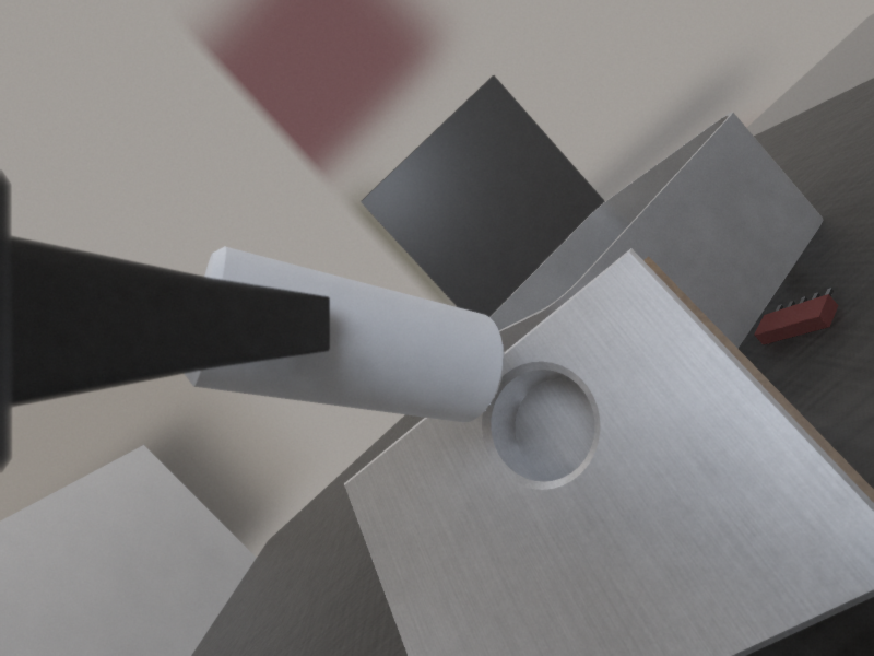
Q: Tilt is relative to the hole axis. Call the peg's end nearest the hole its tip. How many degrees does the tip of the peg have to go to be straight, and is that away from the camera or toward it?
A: 25.2°, away from the camera

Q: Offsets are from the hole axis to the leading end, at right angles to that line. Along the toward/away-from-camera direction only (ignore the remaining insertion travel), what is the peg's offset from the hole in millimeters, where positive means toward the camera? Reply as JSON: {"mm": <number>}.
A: {"mm": -14.6}

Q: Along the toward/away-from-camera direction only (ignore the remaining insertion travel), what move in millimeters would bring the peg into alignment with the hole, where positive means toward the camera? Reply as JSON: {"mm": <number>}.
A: {"mm": 14.6}

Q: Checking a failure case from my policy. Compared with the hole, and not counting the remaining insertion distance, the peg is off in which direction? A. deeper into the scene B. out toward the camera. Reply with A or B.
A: A

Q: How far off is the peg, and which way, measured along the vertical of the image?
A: 10.5 mm toward the top

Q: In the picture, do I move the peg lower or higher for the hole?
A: Move it lower in the picture.

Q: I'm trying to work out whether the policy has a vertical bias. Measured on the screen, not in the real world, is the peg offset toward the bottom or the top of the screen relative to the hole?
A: Top
